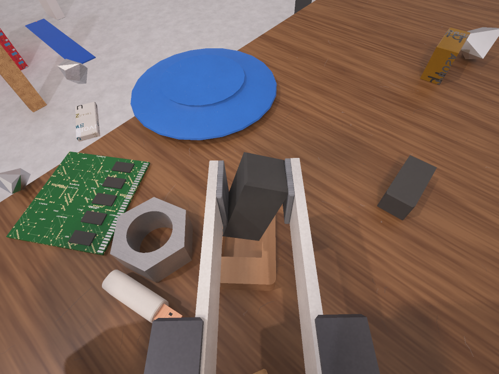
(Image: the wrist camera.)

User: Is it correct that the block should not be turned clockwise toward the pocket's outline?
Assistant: No
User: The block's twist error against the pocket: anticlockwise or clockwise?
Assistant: The twist error is anticlockwise.
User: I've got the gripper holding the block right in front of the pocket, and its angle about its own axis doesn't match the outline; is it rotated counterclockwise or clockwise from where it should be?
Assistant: It's rotated 3° counterclockwise from where it should be.
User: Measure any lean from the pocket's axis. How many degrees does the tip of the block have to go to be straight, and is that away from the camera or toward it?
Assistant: 4°, away from the camera
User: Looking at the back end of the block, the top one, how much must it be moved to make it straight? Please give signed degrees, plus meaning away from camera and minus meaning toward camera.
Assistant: -4°
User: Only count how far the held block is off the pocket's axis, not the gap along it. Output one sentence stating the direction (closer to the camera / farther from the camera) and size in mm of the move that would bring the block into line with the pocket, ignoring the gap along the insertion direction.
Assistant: Move it 5 mm farther from the camera.
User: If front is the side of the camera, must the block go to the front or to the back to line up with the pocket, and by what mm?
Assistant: To the back, 5 mm.
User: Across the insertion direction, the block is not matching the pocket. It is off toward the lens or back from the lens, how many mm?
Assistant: Toward the lens, 5 mm.
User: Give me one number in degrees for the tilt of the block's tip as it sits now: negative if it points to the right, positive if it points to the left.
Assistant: +19°
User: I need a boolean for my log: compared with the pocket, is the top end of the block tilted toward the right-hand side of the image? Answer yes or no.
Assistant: yes
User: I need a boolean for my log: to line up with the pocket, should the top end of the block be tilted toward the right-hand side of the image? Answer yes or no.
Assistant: no
